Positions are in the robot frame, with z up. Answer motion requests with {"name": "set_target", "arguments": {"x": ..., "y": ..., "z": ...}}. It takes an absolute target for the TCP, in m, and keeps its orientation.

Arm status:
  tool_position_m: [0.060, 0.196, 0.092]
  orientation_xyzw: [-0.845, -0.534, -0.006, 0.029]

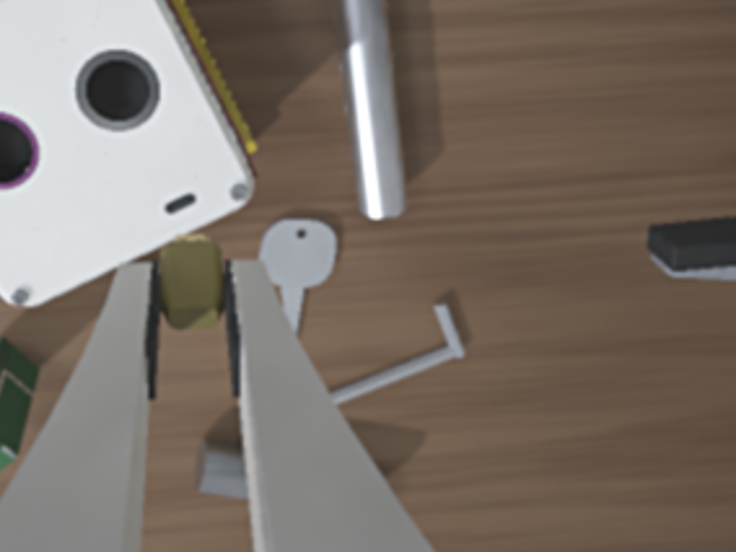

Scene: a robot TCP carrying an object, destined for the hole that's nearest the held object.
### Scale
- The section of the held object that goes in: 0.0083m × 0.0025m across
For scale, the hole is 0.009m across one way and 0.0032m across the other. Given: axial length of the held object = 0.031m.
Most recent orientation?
[-0.845, -0.534, -0.006, 0.029]
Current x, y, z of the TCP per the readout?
[0.060, 0.196, 0.092]
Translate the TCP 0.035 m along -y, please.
{"name": "set_target", "arguments": {"x": 0.060, "y": 0.161, "z": 0.092}}
